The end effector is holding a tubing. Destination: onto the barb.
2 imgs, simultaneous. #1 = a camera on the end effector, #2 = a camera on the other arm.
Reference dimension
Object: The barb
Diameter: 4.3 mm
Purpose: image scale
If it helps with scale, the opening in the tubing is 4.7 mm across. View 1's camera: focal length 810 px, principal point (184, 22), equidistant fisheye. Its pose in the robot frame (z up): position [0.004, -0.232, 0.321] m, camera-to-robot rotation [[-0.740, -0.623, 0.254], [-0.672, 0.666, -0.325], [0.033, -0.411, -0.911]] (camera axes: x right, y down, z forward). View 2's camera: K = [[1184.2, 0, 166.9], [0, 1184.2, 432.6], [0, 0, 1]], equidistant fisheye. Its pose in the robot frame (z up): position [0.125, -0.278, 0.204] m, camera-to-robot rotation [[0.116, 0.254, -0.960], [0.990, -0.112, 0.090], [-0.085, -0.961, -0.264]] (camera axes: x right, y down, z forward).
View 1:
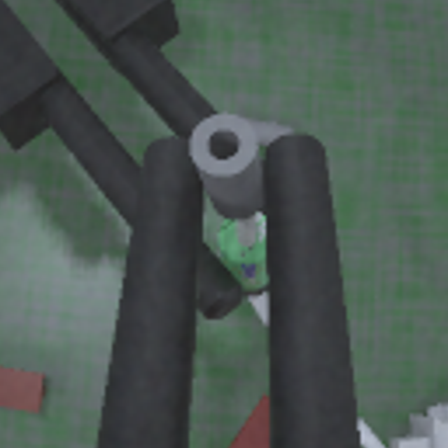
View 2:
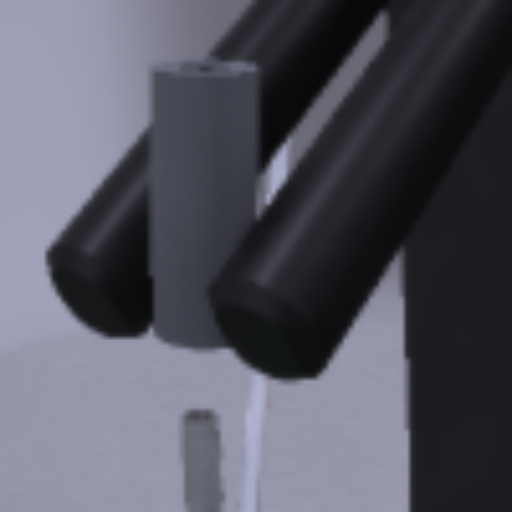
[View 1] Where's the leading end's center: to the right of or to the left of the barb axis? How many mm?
Left, 1.1 mm
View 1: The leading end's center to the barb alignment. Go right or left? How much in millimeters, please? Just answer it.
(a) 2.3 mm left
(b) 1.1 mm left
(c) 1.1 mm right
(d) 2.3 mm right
c
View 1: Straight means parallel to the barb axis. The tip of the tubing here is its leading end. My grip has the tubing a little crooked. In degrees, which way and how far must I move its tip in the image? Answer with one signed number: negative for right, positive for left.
3°
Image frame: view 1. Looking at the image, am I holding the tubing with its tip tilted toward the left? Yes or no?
No
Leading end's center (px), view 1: (238, 194)
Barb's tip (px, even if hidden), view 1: (245, 209)
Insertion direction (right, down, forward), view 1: [0.09, 0.51, 0.86]
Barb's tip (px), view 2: (199, 416)
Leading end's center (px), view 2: (203, 332)
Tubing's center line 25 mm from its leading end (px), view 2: (204, 73)
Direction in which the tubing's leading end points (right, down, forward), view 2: [0.00, 0.90, 0.43]
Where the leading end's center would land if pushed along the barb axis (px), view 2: (208, 418)
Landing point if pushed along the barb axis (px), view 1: (239, 209)
